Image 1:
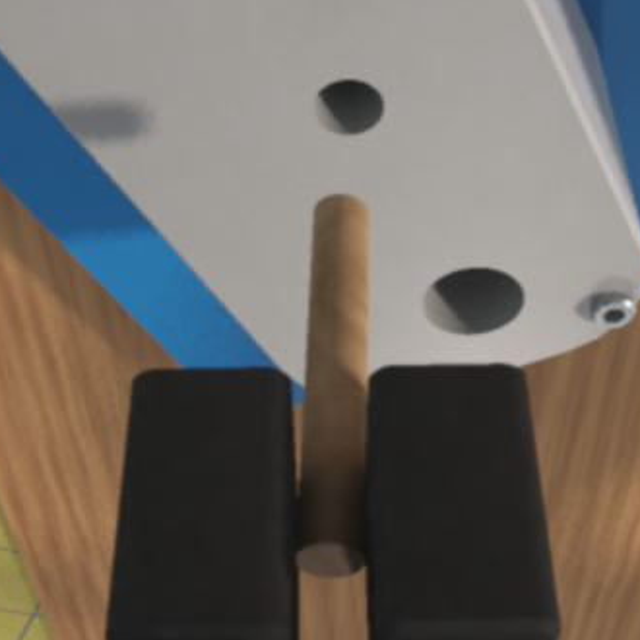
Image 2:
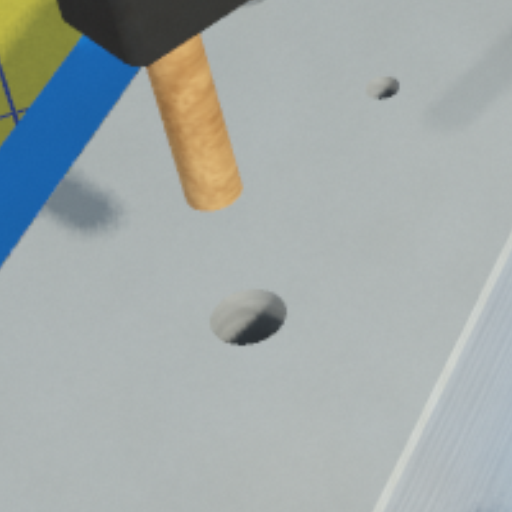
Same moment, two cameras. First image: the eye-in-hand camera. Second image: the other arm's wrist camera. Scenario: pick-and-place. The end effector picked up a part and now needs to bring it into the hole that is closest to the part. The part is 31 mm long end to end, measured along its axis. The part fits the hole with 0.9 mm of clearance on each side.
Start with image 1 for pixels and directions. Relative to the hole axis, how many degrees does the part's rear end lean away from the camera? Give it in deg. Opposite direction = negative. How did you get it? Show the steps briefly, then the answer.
If it were straight, the part would be seen about 45° from end-on
It's seen about 45° from end-on
Its rear end leans 45 - 45 = 0°
Answer: 0
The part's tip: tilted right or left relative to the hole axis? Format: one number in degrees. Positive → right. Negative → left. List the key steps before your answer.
Tip at [341, 214]
30 mm back along its center line: [330, 547]
If it were straight, that would be at [350, 545]
The difference has a component of 19.7 px left
At about 15.64 px/mm, that's 19.7 / 15.64 = 1.3 mm
Its rear end leans asin(1.3 / 30) = 2° that way, so its tip points right
Answer: 2
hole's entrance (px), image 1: [348, 107]
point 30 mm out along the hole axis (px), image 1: [358, 383]
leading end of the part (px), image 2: [214, 191]
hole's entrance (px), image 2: [248, 316]
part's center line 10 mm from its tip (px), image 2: [185, 92]
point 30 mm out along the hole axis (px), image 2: [176, 31]
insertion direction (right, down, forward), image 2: [0.06, 0.75, 0.66]
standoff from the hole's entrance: 13.2 mm
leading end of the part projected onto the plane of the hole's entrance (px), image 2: [243, 310]
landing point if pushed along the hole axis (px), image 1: [338, 105]
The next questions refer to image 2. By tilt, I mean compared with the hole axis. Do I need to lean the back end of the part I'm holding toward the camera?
Yes.
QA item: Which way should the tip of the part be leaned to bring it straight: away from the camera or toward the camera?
The tip should be leaned 2° away from the camera.
